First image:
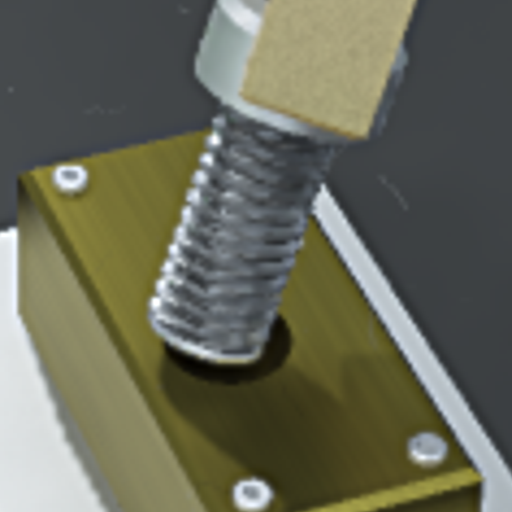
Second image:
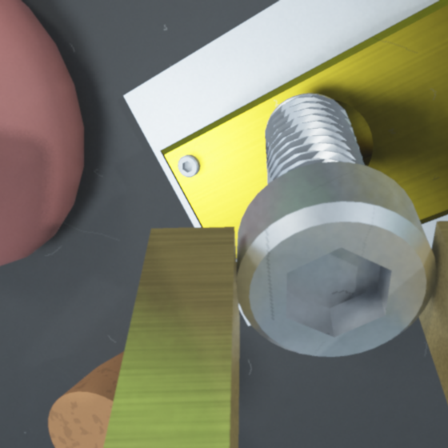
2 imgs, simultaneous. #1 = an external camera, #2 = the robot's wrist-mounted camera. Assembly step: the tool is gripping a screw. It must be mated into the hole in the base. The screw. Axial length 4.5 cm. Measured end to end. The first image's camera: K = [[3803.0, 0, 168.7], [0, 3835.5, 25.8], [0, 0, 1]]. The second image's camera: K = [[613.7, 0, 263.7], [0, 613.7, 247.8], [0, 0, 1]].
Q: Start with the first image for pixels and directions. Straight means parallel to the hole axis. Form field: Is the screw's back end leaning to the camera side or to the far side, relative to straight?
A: The back end leans 19° to the far side.
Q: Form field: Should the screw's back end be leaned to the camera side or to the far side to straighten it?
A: The back end should be leaned 19° to the camera side.
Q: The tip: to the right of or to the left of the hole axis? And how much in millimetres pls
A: left, 3.0 mm
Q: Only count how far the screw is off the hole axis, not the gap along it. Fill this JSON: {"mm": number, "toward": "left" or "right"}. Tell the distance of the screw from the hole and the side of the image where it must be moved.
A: {"mm": 3.0, "toward": "right"}
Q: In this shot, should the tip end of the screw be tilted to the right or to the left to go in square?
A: It should be tilted to the right.
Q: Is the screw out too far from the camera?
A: No
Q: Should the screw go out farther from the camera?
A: Yes
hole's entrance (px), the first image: [227, 338]
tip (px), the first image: [203, 334]
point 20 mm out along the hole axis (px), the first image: [233, 220]
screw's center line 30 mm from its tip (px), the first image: [278, 124]
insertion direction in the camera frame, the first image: [-0.03, 0.79, 0.62]
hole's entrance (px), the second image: [327, 145]
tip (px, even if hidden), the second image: [307, 132]
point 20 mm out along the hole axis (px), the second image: [298, 172]
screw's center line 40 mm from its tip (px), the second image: [332, 269]
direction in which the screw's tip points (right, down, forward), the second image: [-0.02, -0.59, 0.81]
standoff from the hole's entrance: 3.1 mm
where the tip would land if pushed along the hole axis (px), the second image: [311, 129]
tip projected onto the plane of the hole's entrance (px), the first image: [202, 353]
